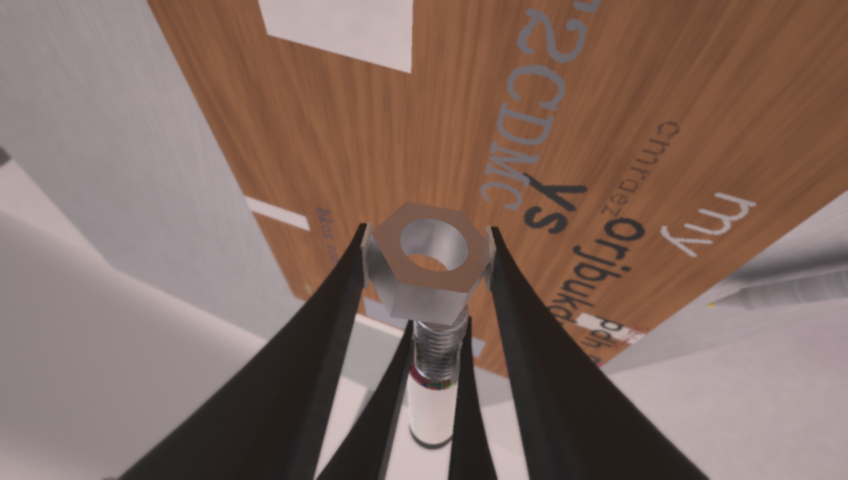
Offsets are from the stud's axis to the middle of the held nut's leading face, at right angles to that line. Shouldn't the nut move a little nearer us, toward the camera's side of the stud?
Yes
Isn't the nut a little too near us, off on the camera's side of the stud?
No
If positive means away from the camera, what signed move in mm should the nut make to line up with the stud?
-0.7 mm
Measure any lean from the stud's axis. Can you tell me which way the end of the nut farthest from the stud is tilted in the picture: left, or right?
Right
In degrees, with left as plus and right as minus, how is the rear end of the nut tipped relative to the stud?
-11.5°
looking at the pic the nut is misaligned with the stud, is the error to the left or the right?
to the left
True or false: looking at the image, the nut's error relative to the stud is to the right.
False
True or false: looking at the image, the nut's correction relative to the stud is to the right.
True
